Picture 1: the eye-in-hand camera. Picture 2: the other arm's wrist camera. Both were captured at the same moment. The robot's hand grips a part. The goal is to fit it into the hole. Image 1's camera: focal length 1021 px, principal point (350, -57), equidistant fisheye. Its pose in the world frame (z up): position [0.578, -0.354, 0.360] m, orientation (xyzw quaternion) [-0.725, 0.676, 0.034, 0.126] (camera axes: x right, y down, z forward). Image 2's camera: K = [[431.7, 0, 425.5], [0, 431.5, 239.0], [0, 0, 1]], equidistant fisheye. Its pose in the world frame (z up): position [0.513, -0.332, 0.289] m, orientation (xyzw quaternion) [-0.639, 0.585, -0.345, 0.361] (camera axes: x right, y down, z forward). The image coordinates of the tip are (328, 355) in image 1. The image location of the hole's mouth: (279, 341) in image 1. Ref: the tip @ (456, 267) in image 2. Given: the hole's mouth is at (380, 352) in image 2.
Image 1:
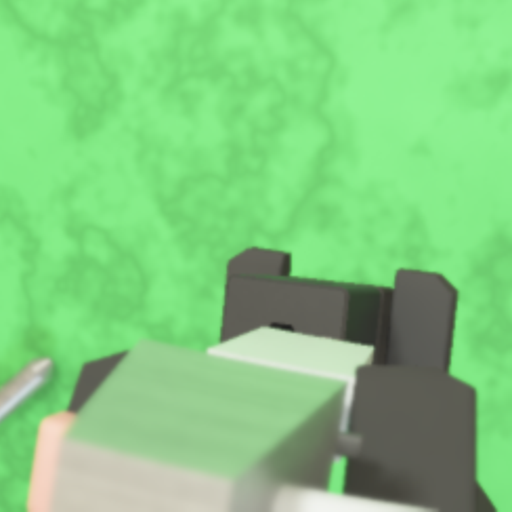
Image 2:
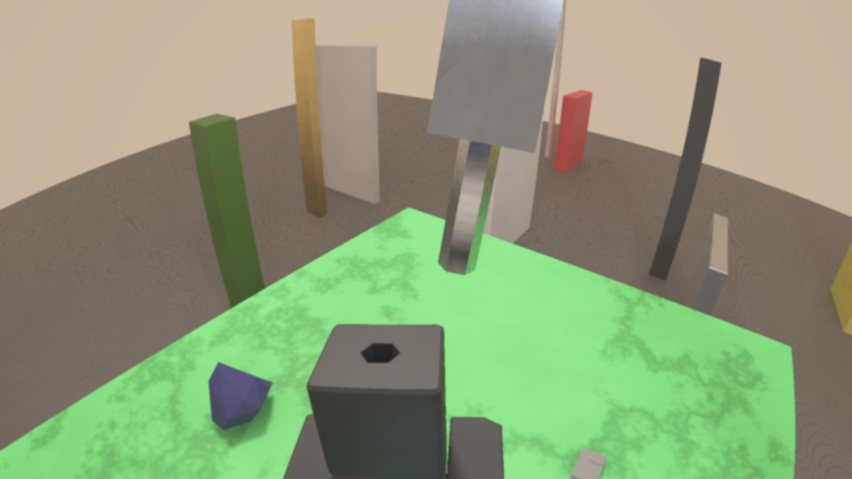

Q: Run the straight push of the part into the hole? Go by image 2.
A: Not yet. Tilt the part's rear end 11 degrees left, pivoting on its tip. Roll it 4 degrees counterclockwise, as seen from its rear end. Move the part 8.7 mm left and 0.6 mm away from the camera. Then guide it straight in.
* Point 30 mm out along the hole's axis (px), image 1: (156, 356)
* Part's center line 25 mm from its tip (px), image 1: (294, 387)
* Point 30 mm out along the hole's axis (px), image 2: (356, 72)
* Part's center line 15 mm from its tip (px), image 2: (484, 120)
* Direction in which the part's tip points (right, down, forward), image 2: [-0.16, 0.92, 0.35]
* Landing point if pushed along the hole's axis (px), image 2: (457, 351)
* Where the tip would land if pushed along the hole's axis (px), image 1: (356, 349)

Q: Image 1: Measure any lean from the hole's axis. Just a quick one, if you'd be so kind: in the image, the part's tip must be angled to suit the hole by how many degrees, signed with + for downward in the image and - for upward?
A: +4°

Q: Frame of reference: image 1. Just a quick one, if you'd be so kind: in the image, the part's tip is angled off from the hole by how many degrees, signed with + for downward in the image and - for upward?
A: -4°
